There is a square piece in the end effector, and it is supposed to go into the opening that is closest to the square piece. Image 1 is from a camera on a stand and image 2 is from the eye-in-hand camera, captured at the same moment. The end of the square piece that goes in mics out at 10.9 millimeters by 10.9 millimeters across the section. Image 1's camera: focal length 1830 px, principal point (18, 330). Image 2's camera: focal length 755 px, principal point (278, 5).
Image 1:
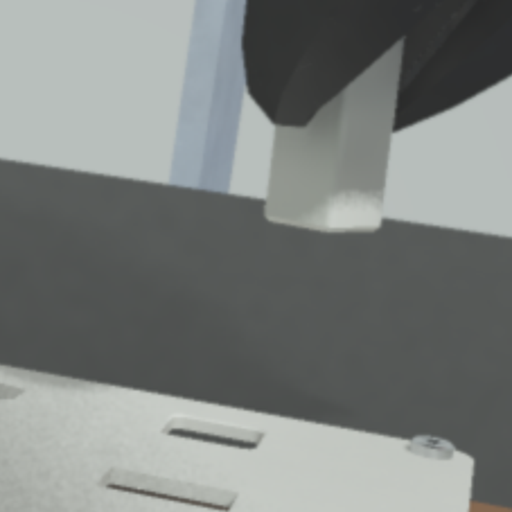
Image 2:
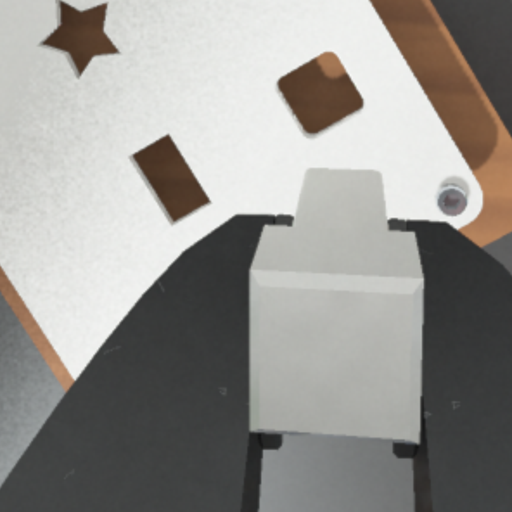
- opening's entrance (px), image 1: (212, 431)
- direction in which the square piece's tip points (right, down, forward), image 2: [0.10, -0.08, 0.99]
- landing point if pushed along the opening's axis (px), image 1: (285, 446)
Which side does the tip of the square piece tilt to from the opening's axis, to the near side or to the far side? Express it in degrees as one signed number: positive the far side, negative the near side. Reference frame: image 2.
2
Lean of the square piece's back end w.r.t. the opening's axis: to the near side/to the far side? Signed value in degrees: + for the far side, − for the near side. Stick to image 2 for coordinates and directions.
-2
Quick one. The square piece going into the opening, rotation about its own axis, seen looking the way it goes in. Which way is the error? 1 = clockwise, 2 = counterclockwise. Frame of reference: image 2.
1
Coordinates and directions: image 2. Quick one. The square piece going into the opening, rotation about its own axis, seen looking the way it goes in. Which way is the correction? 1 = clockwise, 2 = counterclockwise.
2
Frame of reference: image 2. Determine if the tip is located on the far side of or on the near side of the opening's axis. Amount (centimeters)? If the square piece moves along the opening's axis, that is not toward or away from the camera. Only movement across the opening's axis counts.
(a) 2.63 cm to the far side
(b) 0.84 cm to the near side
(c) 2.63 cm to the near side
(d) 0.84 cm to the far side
d
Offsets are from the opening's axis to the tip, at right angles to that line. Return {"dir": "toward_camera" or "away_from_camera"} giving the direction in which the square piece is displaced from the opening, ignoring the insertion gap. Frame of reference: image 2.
{"dir": "away_from_camera"}
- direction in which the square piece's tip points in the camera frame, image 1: [-0.09, 0.98, 0.17]
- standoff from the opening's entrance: 2.87 cm
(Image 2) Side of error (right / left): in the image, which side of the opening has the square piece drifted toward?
Right
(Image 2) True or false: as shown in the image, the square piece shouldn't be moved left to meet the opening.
False
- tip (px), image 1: (321, 225)
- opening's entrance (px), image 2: (320, 94)
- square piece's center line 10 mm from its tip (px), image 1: (331, 145)
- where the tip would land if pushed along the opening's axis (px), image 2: (343, 143)
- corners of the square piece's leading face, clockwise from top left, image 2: (309, 170), (377, 173), (376, 240), (308, 236)
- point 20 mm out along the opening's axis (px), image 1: (236, 280)
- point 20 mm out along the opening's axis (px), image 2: (315, 126)
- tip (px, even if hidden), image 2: (342, 205)
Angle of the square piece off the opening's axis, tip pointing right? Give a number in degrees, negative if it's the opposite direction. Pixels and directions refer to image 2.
1
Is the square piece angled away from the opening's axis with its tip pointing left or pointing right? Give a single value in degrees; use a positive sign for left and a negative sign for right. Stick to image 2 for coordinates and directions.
-1
